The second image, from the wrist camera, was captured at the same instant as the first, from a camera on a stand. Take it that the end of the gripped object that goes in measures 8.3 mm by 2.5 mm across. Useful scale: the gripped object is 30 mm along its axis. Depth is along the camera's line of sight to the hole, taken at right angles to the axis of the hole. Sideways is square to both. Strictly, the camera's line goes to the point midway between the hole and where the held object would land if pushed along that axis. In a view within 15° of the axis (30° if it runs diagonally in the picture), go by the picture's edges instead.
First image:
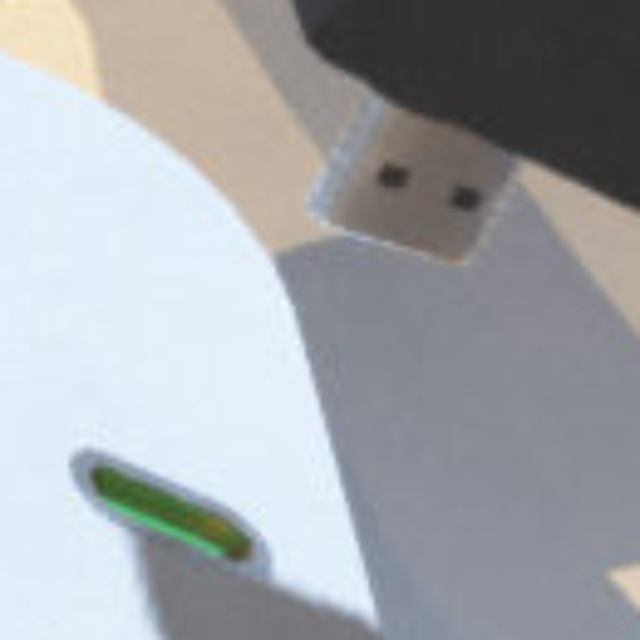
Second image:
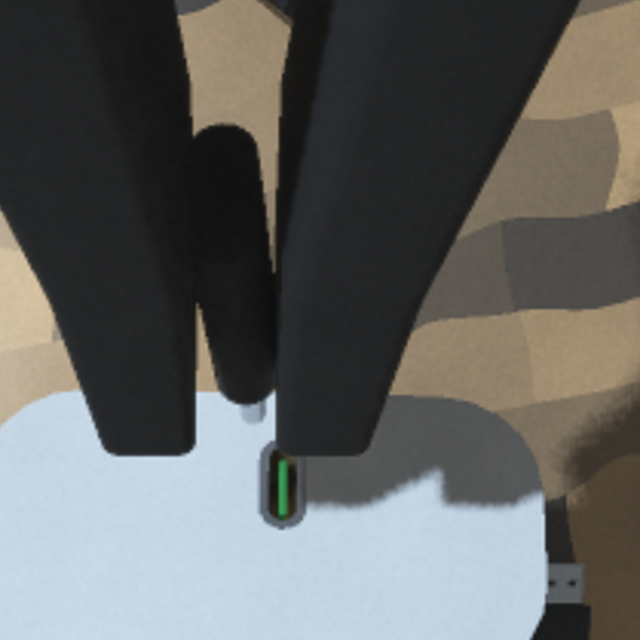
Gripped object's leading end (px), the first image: (387, 235)
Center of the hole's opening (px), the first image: (172, 515)
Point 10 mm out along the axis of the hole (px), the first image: (301, 357)
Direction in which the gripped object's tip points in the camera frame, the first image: [-0.40, 0.76, 0.51]
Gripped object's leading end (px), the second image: (253, 385)
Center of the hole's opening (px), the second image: (282, 483)
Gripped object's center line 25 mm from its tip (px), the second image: (228, 233)
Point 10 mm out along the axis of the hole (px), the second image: (286, 431)
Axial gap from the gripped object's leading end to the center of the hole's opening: 15.4 mm
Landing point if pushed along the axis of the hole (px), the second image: (251, 470)
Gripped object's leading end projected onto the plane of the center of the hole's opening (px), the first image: (189, 478)

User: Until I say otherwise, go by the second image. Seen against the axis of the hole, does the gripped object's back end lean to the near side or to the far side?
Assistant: Near side

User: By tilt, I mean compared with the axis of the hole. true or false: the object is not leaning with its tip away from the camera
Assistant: false

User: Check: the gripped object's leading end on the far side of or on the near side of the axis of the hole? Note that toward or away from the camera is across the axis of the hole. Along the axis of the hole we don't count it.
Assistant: Far side

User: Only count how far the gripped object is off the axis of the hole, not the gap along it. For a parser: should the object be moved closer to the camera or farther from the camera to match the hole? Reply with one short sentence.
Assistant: It should be moved closer to the camera.

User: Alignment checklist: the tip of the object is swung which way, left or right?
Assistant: right

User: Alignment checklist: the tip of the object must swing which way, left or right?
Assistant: left
